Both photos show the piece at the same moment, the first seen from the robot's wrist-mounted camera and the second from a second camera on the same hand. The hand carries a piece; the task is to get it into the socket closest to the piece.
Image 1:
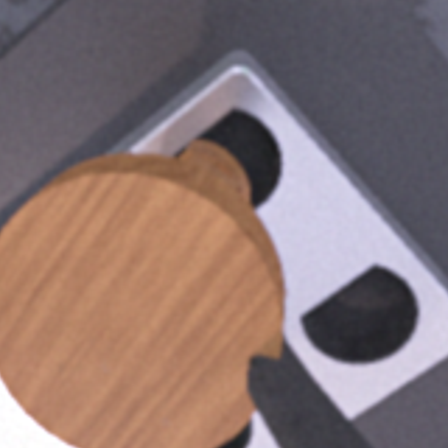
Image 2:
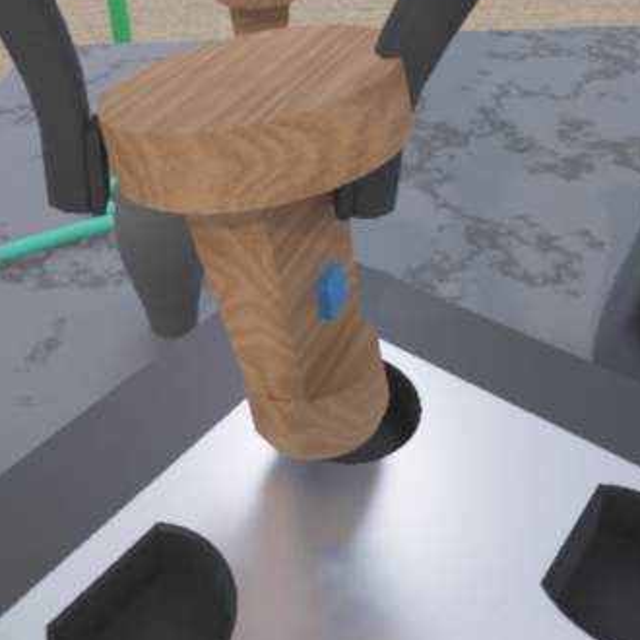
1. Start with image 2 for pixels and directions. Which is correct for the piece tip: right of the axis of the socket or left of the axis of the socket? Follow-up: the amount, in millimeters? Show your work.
Tip at [319, 413], socket at [344, 402]
Gap along the axis ≈ 3.5 mm
Pushed straight in, it lands at [319, 427]
Its miss has a component of 25.2 px left
Scale that way ≈ 5.14 px/mm
Offset = 25.2 / 5.14 = 4.9 mm
So: Left, 4.9 mm

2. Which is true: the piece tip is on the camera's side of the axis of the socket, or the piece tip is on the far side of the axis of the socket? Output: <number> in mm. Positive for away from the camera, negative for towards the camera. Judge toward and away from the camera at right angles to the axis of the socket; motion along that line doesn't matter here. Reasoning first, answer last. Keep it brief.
Image 2: tip at [319, 413], socket at [344, 402]
Image 1: tip at [195, 190], socket at [221, 164]
Let g be the gap along the axis, d the offset away from image 2's camera, and s the offset to the right in image 2
s ≈ -4.9 mm
In image 2 it looks -2.3 mm out along the axis: 0.7 g + 0.71 d + 0.01 s = -2.3
In image 1 it looks 6.5 mm out along the axis: 0.4 g - 0.9 d + 0.16 s = 6.5
Solving: g = 3.4 mm, d = -6.6 mm
So: -6.6

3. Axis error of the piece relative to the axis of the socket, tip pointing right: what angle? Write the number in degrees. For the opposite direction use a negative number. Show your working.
Tip at [319, 413]
50 mm back along its center line: [269, 179]
If it were straight, that would be at [311, 189]
The difference has a component of 42.2 px left
At about 5.96 px/mm, that's 42.2 / 5.96 = 7.1 mm
Its back end leans asin(7.1 / 50) = 8° that way, so its tip points right
So: +8

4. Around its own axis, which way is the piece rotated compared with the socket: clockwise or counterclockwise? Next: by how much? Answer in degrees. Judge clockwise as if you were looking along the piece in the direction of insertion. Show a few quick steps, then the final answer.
Across its tip, its midline runs from [276, 405] to [365, 422]
Matched to the socket, that would run from [282, 397] to [359, 431]
So it's rolled about 15° counterclockwise
So: Counterclockwise, 15 deg

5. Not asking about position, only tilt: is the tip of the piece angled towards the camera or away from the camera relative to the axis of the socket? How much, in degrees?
Towards, 6 deg

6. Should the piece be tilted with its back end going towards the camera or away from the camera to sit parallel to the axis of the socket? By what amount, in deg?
Towards, 6 deg
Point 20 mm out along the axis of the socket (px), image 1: [219, 200]
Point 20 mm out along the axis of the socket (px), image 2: [342, 323]
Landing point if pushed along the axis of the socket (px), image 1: [195, 184]

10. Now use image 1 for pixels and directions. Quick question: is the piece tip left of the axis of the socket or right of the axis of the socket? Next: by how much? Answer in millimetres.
Left, 5.8 mm

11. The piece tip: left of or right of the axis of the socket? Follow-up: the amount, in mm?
Left, 5.8 mm
